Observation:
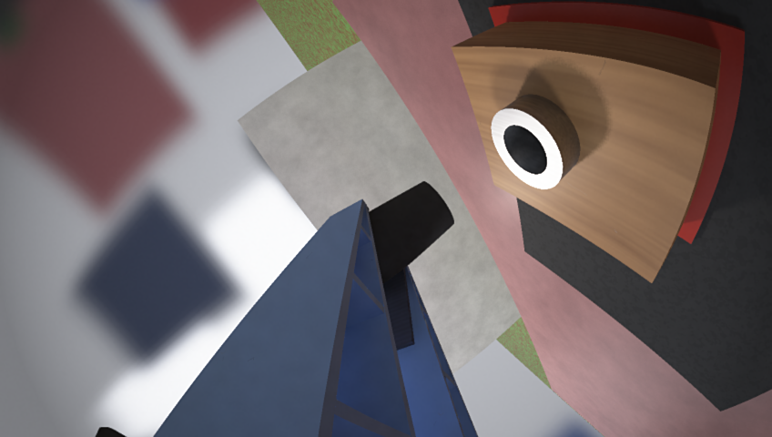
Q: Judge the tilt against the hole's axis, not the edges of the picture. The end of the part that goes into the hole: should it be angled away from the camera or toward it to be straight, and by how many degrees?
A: Away from the camera, 3°
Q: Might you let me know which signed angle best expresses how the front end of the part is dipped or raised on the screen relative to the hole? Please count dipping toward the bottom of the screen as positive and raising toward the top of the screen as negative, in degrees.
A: +2°
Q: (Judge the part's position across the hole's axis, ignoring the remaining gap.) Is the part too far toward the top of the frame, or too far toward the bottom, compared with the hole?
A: Too far toward the top
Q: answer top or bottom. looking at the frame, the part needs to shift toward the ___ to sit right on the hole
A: bottom
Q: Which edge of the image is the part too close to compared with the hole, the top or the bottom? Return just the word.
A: top
